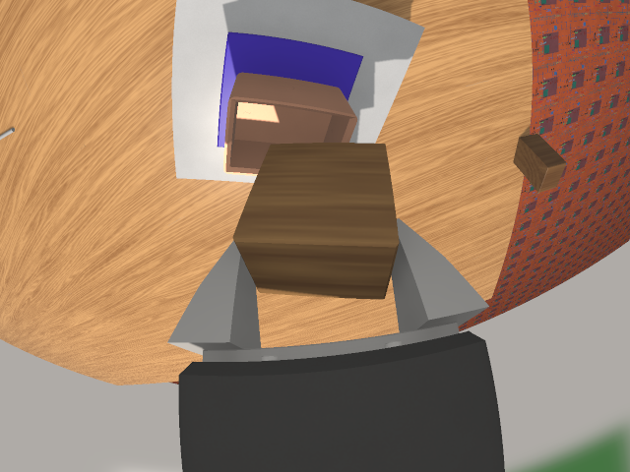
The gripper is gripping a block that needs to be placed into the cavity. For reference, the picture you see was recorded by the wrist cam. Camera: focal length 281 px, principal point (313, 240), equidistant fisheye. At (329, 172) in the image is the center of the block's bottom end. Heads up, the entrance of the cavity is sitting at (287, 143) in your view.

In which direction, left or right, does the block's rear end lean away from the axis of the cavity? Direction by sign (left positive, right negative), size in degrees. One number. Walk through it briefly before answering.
Leading end at (329, 172)
50 mm back along its center line: (319, 250)
If it were straight, that would be at (350, 251)
The difference has a component of 30.3 px left
At about 2.57 px/mm, that's 30.3 / 2.57 = 11.8 mm
Its rear end leans asin(11.8 / 50) = 14° that way, so its leading end points right
So: 14

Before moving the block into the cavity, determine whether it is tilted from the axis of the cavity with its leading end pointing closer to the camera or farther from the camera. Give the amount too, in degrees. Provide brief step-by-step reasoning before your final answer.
If it were straight, the block would be seen about 39° from end-on
It's seen about 37° from end-on
Its rear end leans 39 - 37 = 2° closer to the camera, so its leading end points farther from the camera
So: farther, 2°

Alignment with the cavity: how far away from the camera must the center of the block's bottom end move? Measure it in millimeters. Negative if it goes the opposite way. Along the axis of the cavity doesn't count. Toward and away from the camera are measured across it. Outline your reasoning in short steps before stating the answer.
Leading end at (329, 172), cavity at (287, 143)
Gap along the axis ≈ 8.7 mm
Pushed straight in, it lands at (326, 162)
Its miss has a component of 26.4 px farther from the camera
Scale that way ≈ 1.59 px/mm
Offset = 26.4 / 1.59 = 16.6 mm
So: -16.6

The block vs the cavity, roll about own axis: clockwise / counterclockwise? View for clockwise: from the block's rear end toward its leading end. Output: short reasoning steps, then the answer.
Across its leading end, its midline runs from (279, 172) to (380, 173)
Matched to the cavity, that would run from (279, 159) to (376, 186)
So it's rolled about 19° counterclockwise
So: counterclockwise

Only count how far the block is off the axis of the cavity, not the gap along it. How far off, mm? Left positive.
-17.5 mm

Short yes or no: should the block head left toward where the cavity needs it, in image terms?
Yes

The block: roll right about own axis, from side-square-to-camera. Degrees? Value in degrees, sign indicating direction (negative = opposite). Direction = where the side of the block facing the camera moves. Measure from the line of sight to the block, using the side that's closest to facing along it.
-8

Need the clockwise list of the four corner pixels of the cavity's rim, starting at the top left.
(235, 103), (350, 120), (329, 178), (229, 169)

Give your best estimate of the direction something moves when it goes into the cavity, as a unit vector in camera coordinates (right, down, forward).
[-0.13, -0.78, 0.62]

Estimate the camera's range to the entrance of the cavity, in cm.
14.2 cm

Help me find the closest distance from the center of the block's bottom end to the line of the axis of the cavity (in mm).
24.2 mm
